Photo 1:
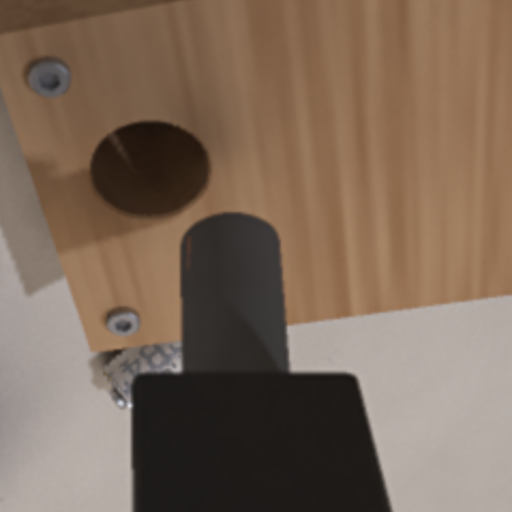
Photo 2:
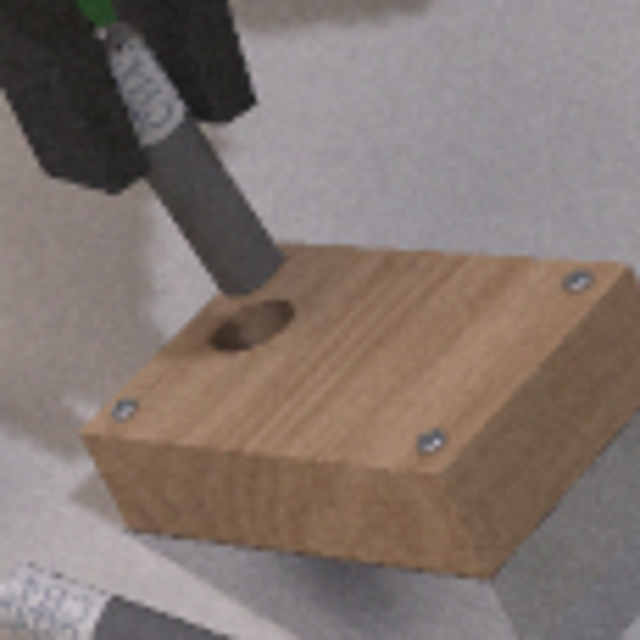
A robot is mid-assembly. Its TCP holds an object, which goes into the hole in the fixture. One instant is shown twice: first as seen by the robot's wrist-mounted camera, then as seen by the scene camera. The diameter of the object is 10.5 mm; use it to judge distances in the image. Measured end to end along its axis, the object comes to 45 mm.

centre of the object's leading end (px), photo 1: [229, 243]
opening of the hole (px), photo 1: [149, 172]
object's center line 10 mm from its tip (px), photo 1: [233, 318]
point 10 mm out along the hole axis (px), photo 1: [149, 231]
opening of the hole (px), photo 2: [252, 324]
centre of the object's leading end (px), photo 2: [252, 274]
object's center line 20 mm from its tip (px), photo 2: [185, 171]
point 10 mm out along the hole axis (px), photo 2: [225, 270]
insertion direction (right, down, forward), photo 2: [0.38, 0.79, 0.48]
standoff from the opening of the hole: 11.4 mm
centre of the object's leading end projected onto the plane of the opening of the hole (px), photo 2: [282, 336]
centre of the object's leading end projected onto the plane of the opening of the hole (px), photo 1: [224, 175]
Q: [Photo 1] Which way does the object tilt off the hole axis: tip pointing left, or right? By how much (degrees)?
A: 1° right
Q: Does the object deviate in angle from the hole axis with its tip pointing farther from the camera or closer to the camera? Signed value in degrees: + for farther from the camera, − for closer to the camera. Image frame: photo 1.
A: -6
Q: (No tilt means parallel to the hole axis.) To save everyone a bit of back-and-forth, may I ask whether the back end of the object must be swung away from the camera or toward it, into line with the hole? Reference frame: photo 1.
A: Toward
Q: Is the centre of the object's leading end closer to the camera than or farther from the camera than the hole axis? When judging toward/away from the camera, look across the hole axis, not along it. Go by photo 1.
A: farther
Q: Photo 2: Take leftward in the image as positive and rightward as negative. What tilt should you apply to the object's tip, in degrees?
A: 6°
